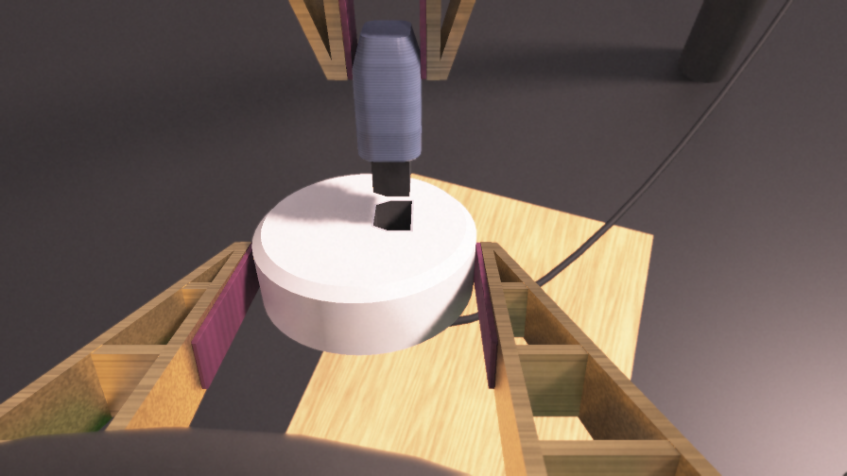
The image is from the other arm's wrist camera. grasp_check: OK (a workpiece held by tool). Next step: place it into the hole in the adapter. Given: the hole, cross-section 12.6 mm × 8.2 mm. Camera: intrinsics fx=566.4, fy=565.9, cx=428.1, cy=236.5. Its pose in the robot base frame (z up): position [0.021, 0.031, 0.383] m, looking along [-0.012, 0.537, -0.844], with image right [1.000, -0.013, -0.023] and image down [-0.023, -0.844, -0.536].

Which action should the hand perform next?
It's lined up and straight, so guide it straight in.
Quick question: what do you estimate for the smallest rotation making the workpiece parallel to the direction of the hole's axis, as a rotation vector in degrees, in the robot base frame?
[0, 0, 0]
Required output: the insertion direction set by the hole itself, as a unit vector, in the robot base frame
[-0.03, -0.39, -0.92]
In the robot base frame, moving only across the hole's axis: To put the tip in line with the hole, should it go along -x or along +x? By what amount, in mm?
0 mm
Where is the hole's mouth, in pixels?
(393, 215)
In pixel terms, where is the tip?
(392, 183)
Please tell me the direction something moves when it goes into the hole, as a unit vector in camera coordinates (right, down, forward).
[0.00, 0.82, 0.57]
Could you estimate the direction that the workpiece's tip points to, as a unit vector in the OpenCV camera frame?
[0.00, 0.82, 0.57]
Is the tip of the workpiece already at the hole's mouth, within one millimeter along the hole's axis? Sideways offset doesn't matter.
No
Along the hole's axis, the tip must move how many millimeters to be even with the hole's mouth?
8 mm
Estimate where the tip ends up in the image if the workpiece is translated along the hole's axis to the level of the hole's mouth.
(393, 215)
